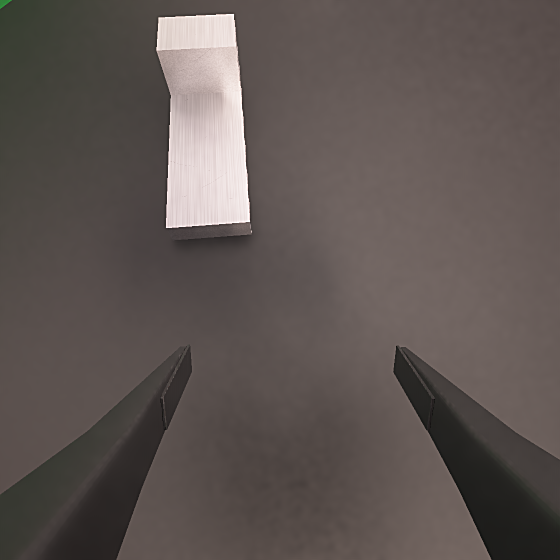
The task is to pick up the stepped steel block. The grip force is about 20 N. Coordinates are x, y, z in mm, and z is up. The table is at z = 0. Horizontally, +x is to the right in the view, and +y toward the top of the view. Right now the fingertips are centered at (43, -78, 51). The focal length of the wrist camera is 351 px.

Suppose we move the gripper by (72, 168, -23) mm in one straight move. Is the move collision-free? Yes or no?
Yes

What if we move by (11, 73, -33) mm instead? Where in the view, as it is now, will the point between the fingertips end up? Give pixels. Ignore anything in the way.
(308, 240)

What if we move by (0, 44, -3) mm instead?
(291, 263)
